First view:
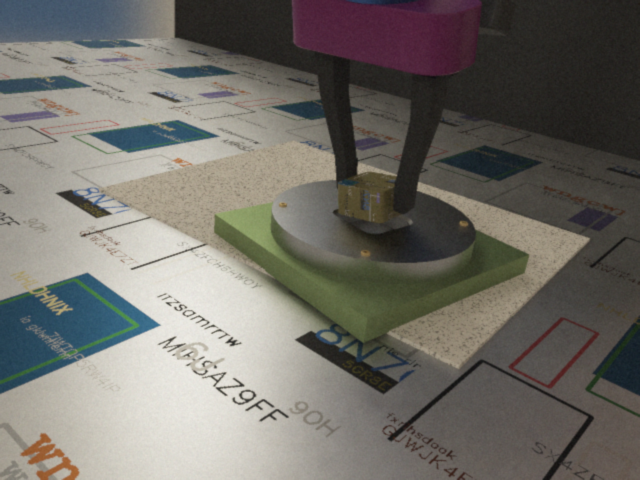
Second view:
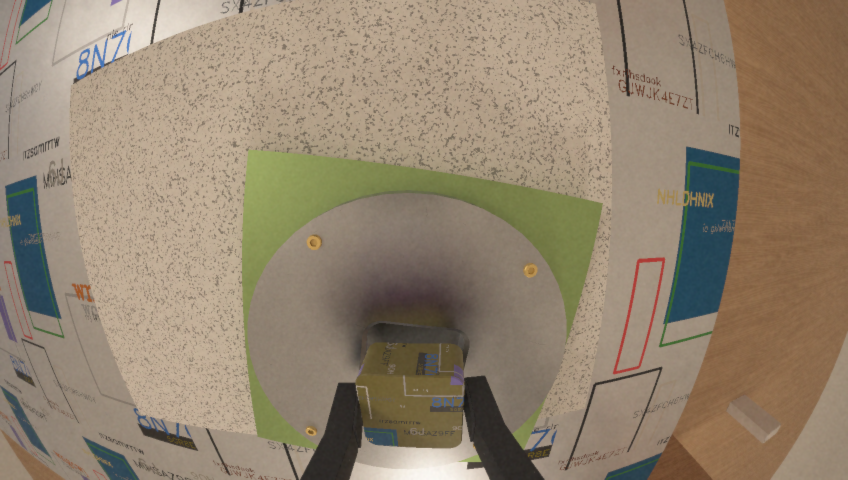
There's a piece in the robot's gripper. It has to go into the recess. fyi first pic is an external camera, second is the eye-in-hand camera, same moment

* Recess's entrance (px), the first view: (372,217)
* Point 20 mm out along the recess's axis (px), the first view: (376,191)
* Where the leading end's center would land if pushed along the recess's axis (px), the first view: (372,218)
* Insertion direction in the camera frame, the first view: [-0.10, 0.90, 0.42]
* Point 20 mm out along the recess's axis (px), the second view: (413,398)
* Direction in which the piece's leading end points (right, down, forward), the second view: [0.07, -0.25, 0.97]

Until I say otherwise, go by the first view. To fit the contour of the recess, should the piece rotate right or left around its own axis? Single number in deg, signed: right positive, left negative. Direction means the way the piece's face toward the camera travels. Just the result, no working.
-10

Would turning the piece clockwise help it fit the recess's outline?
Yes.

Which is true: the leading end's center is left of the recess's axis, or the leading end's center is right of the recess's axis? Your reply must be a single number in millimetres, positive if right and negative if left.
0

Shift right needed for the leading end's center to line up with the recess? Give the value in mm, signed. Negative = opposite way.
0
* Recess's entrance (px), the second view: (412,370)
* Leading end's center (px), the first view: (373,211)
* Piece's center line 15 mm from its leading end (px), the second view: (412,403)

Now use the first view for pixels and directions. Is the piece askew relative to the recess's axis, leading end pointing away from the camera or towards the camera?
Towards

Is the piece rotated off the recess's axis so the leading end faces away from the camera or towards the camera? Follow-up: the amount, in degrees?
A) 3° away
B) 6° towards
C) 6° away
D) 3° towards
D

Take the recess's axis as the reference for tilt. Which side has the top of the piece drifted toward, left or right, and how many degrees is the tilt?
Left, 7°

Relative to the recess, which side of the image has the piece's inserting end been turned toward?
Right

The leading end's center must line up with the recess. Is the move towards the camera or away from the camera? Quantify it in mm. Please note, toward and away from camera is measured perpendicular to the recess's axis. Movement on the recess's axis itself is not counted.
2 mm away
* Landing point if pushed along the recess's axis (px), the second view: (415,373)
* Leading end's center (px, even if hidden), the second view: (416,380)

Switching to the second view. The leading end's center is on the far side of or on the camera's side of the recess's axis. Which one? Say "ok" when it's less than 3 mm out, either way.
ok

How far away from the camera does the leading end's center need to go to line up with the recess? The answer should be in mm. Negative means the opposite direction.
-2
